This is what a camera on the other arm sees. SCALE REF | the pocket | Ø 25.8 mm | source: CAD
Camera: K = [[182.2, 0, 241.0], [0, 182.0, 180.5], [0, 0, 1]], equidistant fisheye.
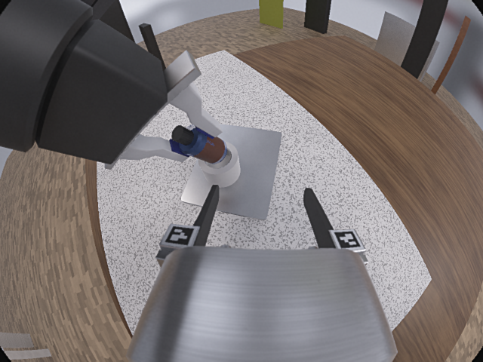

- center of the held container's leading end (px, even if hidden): (217, 151)
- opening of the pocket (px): (217, 156)
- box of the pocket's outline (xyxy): [205, 146, 230, 167]
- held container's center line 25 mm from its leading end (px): (200, 143)
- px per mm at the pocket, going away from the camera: 0.8
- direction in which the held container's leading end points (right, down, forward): [0.44, 0.14, 0.89]
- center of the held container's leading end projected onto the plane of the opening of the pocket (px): (218, 157)
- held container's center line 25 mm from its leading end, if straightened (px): (211, 134)
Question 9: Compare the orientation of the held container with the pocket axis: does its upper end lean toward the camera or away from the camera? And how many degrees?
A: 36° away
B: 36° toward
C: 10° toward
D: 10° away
C
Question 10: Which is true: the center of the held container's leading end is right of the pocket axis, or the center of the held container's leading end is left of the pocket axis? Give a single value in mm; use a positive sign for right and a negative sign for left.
0.9
